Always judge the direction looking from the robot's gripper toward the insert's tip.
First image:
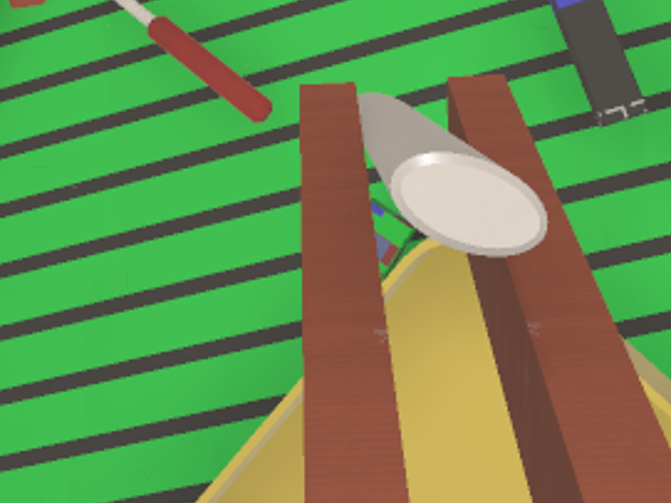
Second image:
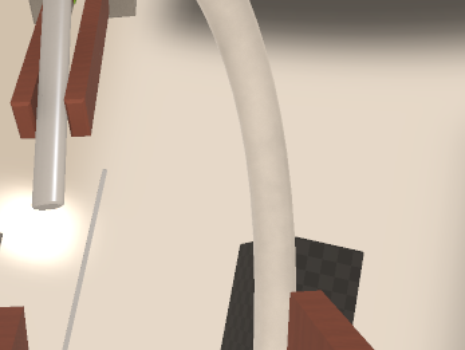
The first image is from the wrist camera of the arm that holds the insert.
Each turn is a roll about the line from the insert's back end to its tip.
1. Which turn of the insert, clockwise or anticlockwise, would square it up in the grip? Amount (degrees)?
21° anticlockwise
